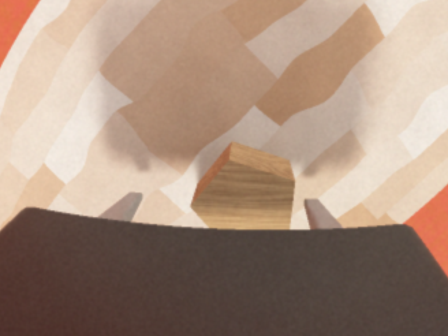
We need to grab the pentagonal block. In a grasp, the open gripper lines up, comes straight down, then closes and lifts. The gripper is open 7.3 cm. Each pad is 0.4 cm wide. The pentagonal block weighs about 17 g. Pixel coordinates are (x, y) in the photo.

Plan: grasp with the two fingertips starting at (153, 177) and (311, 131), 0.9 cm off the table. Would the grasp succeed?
No.
